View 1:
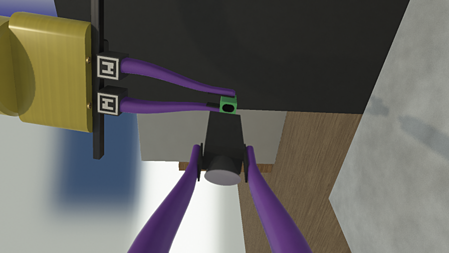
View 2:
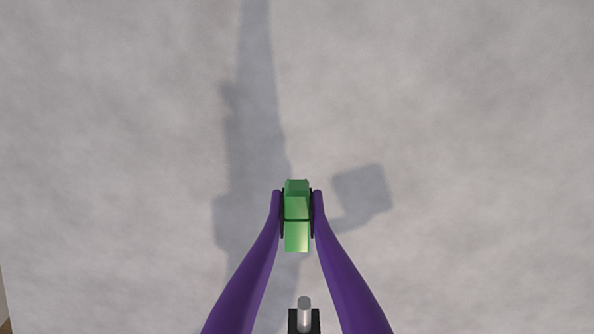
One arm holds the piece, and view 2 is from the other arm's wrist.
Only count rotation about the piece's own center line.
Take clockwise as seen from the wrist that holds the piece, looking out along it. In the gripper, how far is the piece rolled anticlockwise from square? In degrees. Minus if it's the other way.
-7
